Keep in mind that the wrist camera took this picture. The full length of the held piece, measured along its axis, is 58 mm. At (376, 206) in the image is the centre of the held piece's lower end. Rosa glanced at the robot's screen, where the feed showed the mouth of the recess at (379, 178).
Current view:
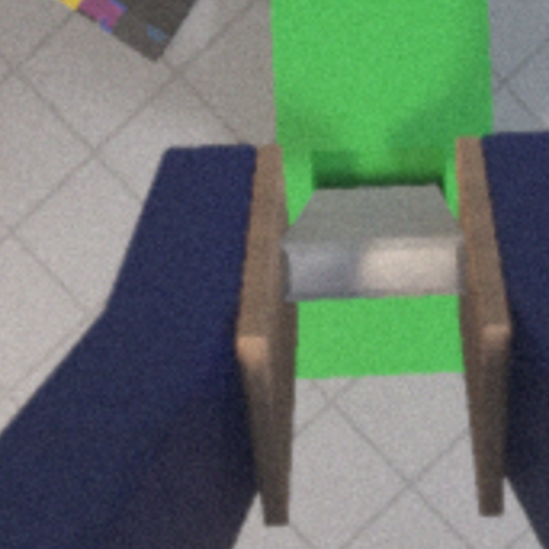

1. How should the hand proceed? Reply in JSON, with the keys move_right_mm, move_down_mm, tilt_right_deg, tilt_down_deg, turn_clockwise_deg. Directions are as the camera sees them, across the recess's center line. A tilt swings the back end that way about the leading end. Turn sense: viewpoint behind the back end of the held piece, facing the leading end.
{"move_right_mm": 0.3, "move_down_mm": -2.5, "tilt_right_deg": 0, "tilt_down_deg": 0, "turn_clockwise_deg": 0}
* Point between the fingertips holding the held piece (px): (373, 230)
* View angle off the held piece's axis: 6°
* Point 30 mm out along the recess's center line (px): (378, 196)

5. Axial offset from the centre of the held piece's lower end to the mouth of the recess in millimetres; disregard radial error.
Can't tell exactly from nearly end-on: about 11 to 30 mm. A look from the side would help.
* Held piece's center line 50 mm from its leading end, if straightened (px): (373, 258)
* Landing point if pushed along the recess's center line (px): (377, 194)
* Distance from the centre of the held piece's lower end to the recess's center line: 2.5 mm
